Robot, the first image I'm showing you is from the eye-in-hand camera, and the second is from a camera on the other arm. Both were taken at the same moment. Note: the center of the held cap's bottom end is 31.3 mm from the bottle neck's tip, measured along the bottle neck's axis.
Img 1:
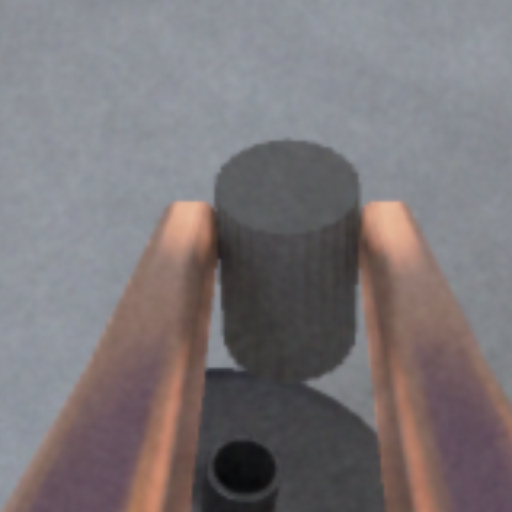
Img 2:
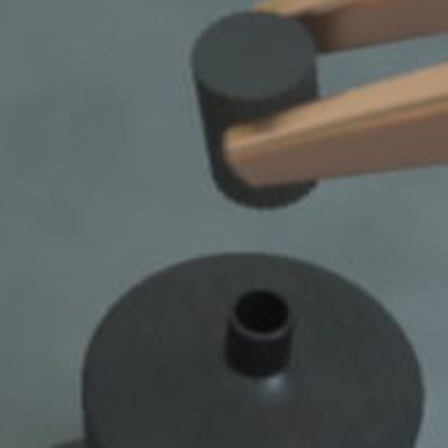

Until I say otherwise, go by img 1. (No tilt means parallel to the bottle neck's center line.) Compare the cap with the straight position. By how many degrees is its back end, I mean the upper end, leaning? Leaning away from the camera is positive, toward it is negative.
+7°

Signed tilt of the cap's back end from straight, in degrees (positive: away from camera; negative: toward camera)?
+7°

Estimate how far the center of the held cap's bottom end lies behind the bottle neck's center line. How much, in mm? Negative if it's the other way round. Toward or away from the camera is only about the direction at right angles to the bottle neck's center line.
2.1

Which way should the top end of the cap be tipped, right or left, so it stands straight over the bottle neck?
It should be tipped right.

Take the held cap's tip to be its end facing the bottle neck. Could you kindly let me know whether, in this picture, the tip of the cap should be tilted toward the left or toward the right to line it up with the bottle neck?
The tip should be tilted toward the left.
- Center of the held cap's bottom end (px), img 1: (289, 333)
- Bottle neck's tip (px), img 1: (244, 466)
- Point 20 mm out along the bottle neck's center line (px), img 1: (258, 392)
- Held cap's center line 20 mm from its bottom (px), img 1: (287, 216)
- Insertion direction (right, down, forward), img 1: [-0.12, 0.67, 0.73]
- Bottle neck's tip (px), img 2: (261, 311)
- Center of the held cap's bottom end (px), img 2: (267, 165)
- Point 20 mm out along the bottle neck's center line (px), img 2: (270, 230)
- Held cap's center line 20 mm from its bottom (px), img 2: (256, 76)
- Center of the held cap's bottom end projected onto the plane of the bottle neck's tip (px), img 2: (253, 297)
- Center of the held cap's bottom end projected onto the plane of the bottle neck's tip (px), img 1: (263, 458)
